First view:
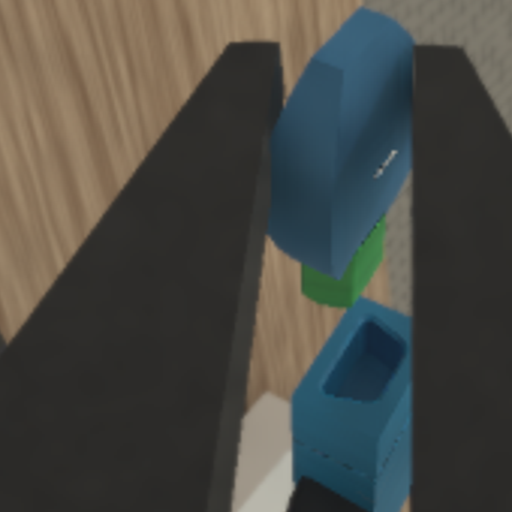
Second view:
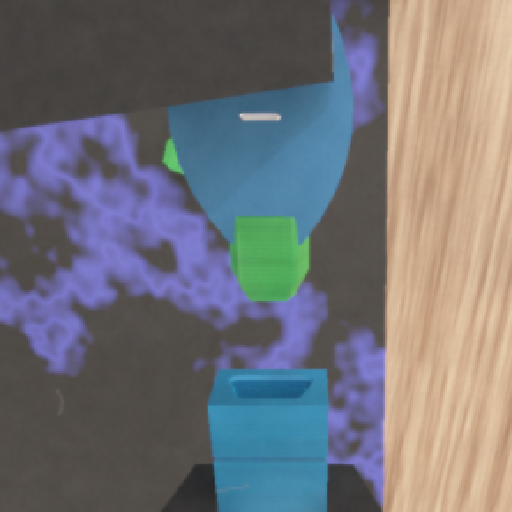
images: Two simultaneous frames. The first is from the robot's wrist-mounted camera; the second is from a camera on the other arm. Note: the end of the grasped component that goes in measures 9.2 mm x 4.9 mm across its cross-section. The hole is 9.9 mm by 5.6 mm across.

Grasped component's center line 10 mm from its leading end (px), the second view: [266, 205]
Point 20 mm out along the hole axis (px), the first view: [373, 231]
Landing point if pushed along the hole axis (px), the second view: [271, 377]
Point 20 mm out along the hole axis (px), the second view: [264, 214]
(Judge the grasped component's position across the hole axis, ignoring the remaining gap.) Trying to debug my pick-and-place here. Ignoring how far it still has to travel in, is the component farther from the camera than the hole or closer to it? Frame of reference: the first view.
Farther
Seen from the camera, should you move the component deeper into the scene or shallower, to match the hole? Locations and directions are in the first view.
Shallower
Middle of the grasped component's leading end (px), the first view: [346, 287]
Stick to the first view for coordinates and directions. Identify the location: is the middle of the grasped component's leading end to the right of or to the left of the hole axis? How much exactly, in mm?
2 mm left
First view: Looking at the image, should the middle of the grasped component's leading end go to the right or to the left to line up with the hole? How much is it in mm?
2 mm right
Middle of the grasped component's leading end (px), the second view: [269, 296]
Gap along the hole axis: 10 mm
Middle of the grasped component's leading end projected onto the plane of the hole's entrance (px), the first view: [344, 351]
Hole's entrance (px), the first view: [367, 361]
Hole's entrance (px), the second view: [270, 386]
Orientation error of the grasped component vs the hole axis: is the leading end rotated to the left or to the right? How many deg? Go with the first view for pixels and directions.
0°
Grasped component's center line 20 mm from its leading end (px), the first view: [350, 137]
